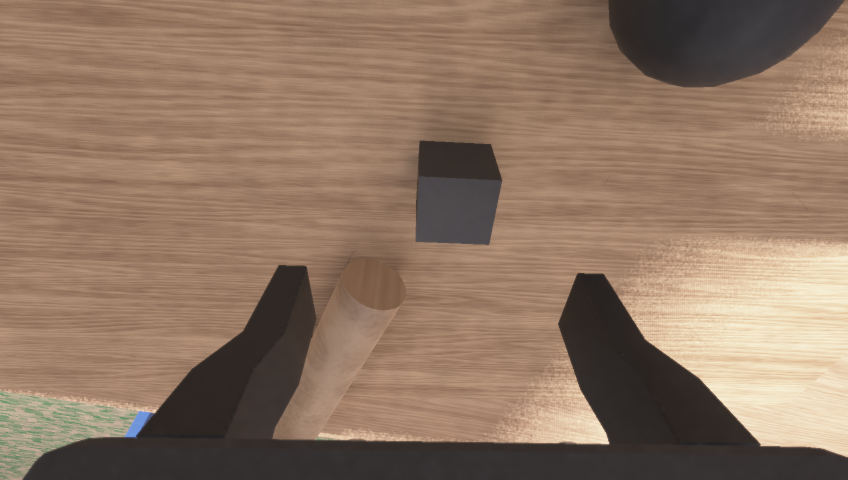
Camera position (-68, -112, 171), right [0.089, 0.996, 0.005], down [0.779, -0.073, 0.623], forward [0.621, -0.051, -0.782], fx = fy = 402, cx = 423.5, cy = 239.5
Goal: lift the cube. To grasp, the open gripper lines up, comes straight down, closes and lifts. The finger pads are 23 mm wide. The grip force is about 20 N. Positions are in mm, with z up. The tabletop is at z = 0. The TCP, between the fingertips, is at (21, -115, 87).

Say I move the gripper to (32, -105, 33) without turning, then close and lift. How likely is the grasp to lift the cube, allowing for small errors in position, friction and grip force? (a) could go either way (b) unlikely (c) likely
a
